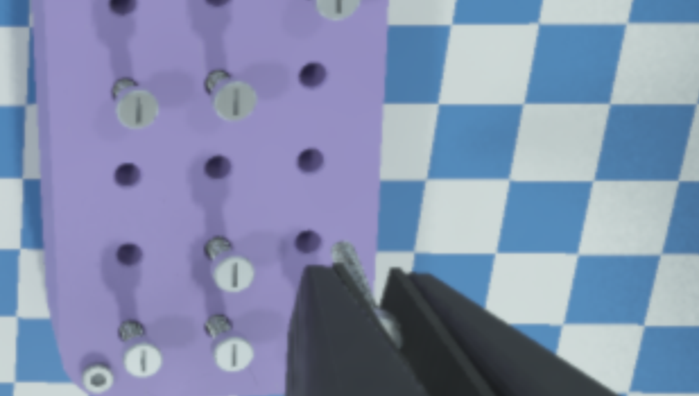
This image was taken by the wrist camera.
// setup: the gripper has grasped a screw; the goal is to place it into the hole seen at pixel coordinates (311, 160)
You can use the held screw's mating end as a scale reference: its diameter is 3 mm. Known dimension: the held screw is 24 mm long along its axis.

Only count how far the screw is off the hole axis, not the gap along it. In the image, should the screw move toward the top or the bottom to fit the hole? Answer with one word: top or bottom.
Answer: top
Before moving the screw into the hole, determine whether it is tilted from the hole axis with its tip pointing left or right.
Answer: right
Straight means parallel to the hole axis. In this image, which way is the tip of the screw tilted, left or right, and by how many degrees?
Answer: Right, 11 degrees
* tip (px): (342, 250)
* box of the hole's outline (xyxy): [297, 148, 324, 172]
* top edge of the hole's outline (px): (312, 148)
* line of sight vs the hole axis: 28 deg
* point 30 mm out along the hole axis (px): (392, 246)
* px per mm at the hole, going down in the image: 6.5
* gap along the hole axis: 22.2 mm
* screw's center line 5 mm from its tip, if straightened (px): (356, 266)
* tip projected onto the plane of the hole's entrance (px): (288, 187)
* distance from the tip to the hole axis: 4.9 mm
